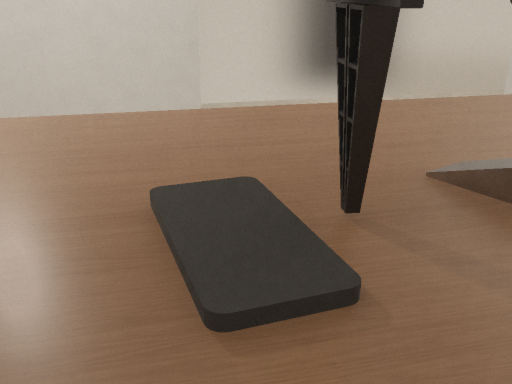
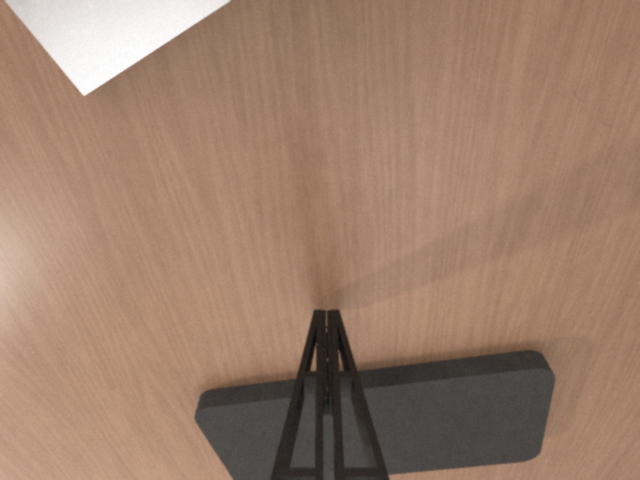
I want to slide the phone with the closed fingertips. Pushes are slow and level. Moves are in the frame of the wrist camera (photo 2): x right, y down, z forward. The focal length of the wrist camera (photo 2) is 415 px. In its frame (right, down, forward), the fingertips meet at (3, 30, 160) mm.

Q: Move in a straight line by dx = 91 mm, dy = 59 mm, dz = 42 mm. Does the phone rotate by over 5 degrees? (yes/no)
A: yes

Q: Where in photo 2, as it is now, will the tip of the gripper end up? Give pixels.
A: (512, 424)

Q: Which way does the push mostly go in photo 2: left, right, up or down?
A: right

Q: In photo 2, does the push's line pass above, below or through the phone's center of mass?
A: Above it
